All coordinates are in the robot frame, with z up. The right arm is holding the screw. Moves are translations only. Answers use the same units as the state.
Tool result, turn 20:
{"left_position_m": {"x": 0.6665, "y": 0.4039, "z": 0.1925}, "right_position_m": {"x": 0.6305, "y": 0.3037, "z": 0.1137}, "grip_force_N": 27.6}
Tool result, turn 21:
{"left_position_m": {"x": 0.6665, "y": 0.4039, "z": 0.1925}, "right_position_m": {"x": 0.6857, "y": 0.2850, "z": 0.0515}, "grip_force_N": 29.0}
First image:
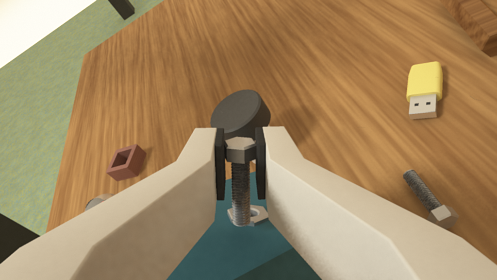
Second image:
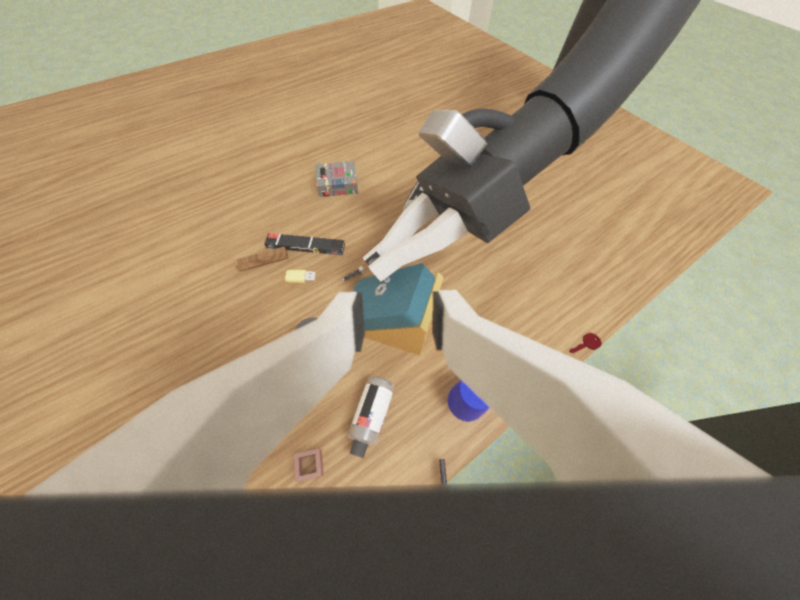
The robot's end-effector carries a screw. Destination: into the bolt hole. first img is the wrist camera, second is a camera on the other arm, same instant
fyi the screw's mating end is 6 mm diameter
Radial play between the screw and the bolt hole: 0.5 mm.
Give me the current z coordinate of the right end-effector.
0.0515 m

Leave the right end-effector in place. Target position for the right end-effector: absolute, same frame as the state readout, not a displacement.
{"x": 0.6857, "y": 0.2850, "z": 0.0515}
